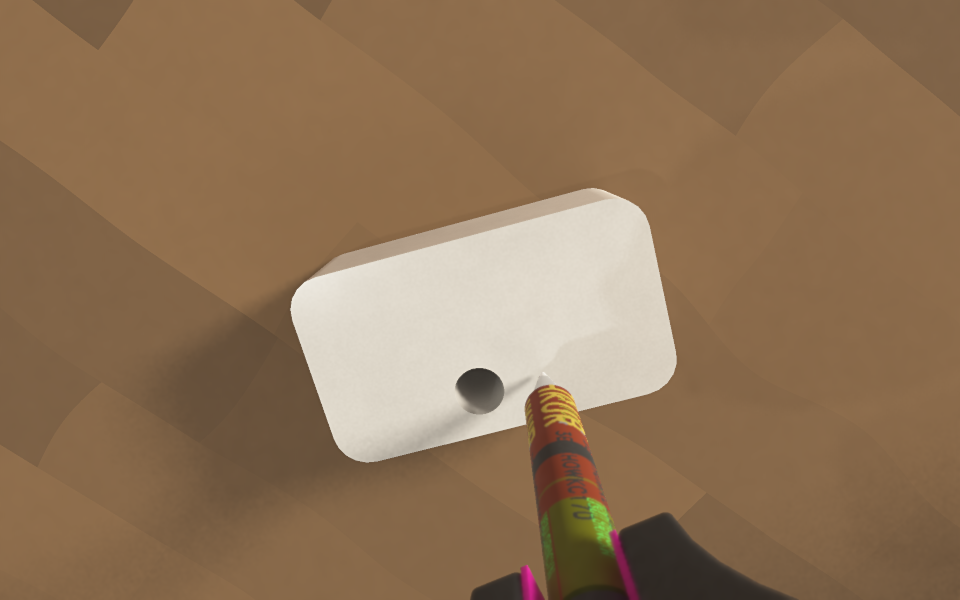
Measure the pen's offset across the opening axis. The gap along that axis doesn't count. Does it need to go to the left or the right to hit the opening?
left
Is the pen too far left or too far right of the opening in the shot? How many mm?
Right, 15 mm
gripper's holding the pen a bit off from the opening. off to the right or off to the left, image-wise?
to the right
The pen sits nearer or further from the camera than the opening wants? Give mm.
Nearer, 3 mm.
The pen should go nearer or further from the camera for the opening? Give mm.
Further, 3 mm.
